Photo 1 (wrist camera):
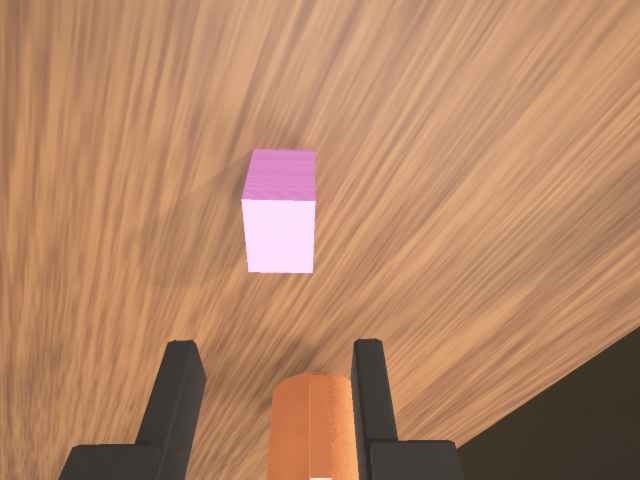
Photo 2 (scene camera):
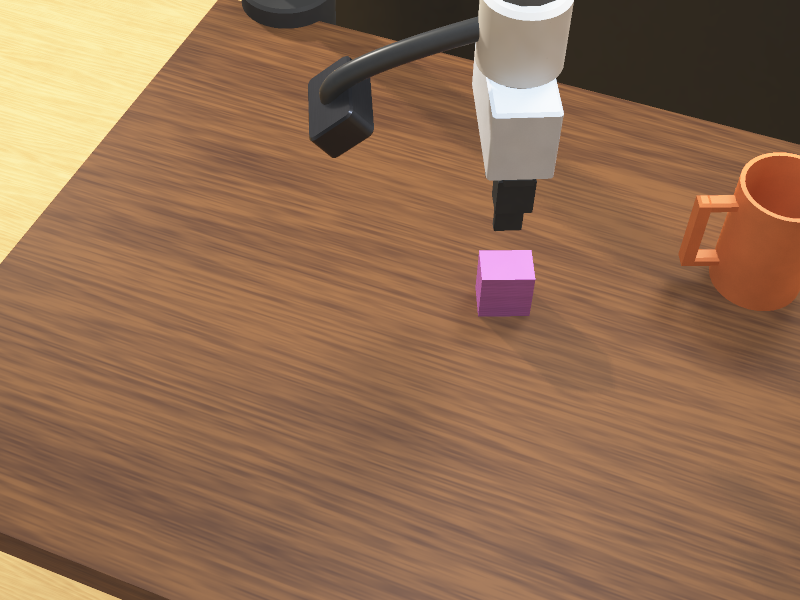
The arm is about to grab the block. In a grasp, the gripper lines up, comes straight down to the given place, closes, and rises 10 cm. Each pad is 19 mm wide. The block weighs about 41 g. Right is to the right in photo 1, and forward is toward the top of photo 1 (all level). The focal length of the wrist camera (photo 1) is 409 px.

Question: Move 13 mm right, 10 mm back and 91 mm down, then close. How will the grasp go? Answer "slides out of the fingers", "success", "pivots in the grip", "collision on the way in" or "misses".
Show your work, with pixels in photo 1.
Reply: Open fingertips: (274, 203) and (363, 202)
Their height above the table: 14 mm
Way in: a finger hits the block at (257, 256).
Answer: collision on the way in

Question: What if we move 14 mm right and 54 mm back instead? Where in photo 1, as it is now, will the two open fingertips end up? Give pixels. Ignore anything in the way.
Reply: (267, 443) and (381, 442)

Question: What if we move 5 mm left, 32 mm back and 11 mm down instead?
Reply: (212, 382) and (331, 381)

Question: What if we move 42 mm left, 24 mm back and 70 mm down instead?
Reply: (150, 257) and (244, 257)
